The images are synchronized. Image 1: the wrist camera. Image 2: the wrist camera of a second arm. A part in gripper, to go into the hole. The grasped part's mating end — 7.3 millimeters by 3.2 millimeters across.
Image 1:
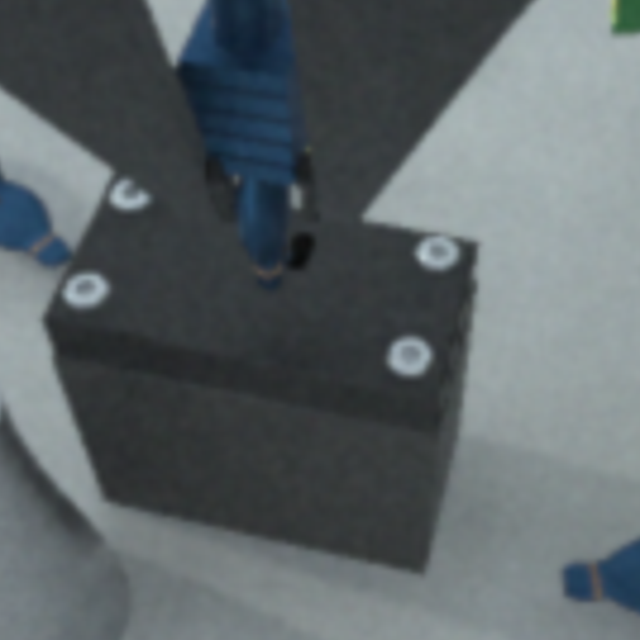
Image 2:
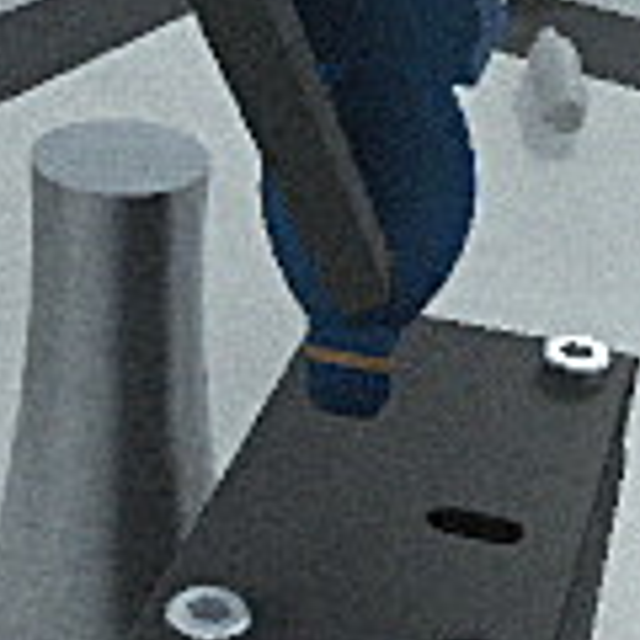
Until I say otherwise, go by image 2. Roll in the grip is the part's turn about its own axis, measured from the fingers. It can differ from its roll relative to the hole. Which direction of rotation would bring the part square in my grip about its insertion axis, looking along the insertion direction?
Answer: Counterclockwise
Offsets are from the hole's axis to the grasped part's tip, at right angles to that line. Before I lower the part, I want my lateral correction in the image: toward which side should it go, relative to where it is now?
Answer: The right.
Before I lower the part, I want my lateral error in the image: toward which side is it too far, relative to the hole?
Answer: The left.
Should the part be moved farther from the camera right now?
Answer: No
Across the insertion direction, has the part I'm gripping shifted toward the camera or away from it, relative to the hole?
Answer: It has shifted away from the camera.
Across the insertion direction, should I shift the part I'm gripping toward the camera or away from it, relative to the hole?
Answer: I should shift it toward the camera.
